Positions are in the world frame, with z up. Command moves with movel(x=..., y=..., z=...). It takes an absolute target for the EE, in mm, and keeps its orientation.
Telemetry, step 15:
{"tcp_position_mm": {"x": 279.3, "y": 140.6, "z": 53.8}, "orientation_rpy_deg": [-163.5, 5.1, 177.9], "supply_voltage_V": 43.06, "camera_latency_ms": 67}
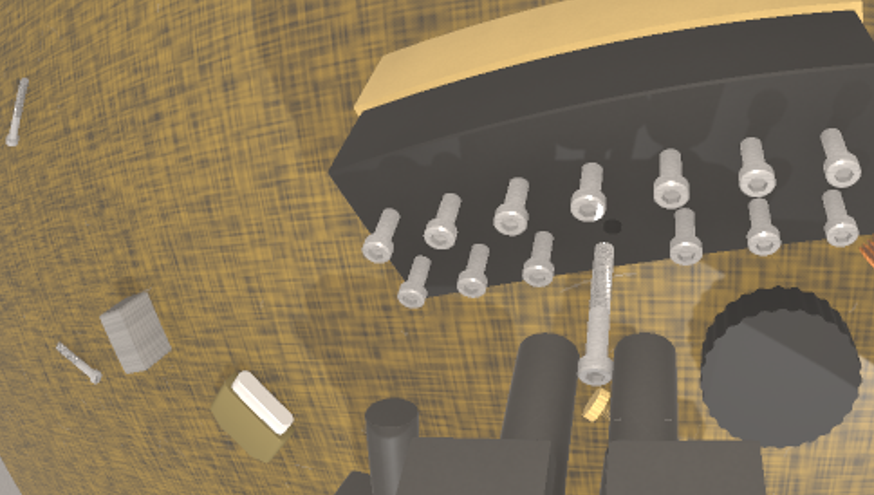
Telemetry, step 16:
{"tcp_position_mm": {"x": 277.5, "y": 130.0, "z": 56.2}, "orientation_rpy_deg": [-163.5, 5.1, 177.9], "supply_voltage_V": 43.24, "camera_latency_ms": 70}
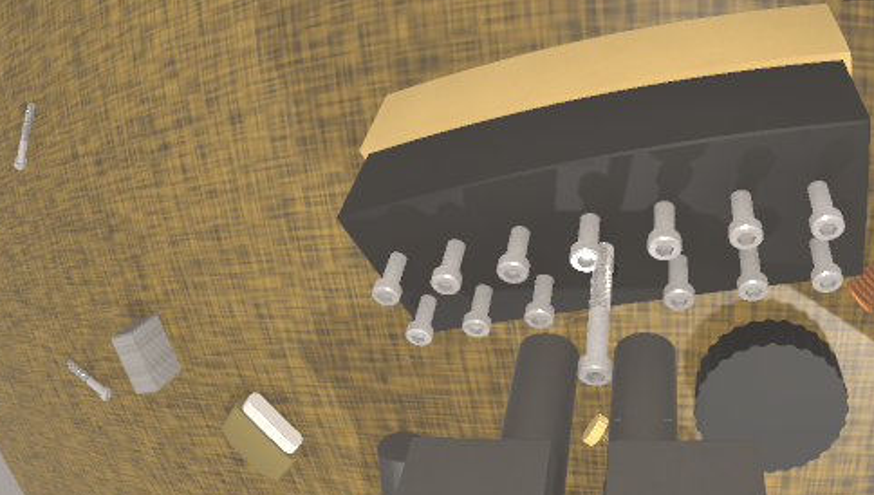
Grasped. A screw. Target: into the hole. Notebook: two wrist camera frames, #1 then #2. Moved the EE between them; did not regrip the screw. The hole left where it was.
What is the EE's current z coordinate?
56.2

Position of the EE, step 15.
{"x": 279.3, "y": 140.6, "z": 53.8}
